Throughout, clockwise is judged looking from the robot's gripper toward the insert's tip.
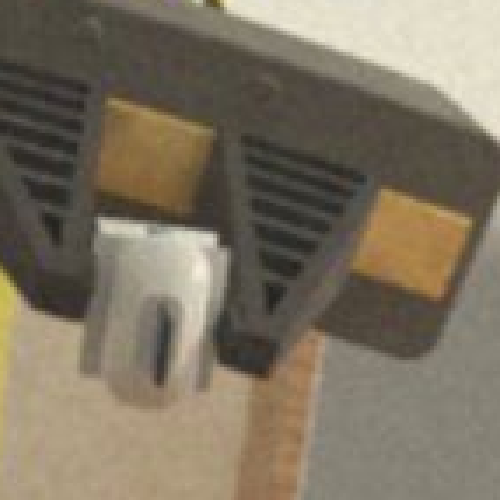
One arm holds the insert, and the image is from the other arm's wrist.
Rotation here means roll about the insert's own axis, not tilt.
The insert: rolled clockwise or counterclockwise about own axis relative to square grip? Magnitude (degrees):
Clockwise, 10°
